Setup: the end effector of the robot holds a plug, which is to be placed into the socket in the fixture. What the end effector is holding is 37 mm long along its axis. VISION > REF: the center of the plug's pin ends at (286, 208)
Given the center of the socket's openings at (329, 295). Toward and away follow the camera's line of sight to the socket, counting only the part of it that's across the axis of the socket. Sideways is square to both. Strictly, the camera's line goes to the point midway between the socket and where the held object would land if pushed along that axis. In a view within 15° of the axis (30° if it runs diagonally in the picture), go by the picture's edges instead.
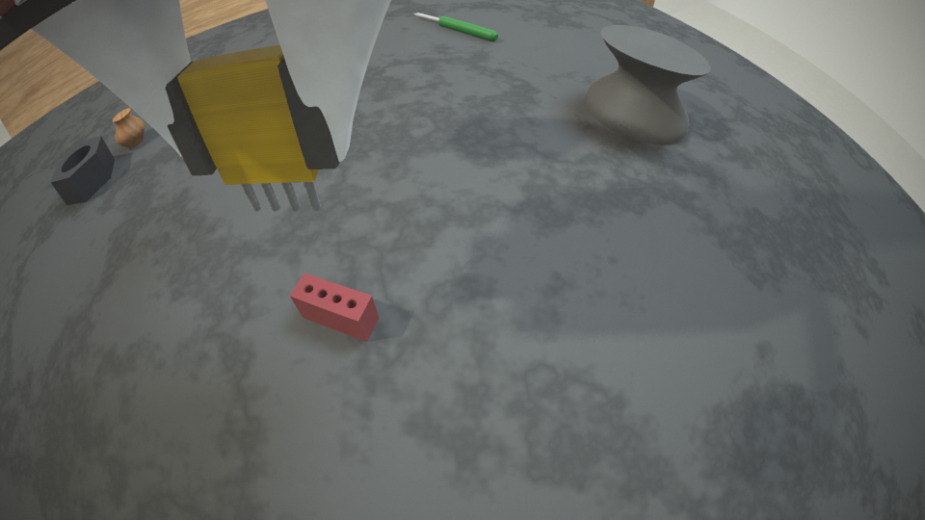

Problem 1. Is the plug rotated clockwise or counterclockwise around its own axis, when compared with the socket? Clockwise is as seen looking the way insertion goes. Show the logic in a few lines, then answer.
Across its bottom, its midline runs from (254, 208) to (320, 207)
Matched to the socket, that would run from (259, 200) to (316, 216)
So it's rolled about 17° counterclockwise
Answer: counterclockwise
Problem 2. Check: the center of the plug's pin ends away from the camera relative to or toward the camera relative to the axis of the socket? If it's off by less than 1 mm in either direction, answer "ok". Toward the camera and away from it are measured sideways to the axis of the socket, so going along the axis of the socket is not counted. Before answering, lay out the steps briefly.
Bottom at (286, 208), socket at (329, 295)
Gap along the axis ≈ 37.2 mm
Pushed straight in, it lands at (326, 297)
Its miss has a component of 0.2 px toward the camera
Scale that way ≈ 2.73 px/mm
Offset = 0.2 / 2.73 = 0.1 mm
Answer: ok
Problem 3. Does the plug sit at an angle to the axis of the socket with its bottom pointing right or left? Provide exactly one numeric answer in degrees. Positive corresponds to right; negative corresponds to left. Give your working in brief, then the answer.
Bottom at (286, 208)
30 mm back along its center line: (242, 92)
If it were straight, that would be at (242, 92)
The difference has a component of 0.0 px right
At about 5.5 px/mm, that's 0.0 / 5.5 = 0.0 mm
Its rear end leans asin(0.0 / 30) = 0° that way
Answer: 0
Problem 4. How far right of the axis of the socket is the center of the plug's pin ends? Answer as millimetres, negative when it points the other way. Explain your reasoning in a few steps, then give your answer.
Bottom at (286, 208), socket at (329, 295)
Gap along the axis ≈ 37.2 mm
Pushed straight in, it lands at (326, 297)
Its miss has a component of 3.4 px left
Scale that way ≈ 3.33 px/mm
Offset = 3.4 / 3.33 = 1.0 mm
Answer: -1.0
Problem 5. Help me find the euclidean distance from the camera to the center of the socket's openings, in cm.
12.0 cm
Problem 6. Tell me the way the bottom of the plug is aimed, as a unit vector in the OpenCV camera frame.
[-0.01, 0.61, 0.79]
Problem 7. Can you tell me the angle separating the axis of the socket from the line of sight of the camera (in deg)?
36 deg
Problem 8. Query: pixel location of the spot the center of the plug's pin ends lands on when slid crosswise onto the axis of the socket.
(290, 206)
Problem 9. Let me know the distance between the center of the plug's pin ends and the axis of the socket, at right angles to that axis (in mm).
1.0 mm
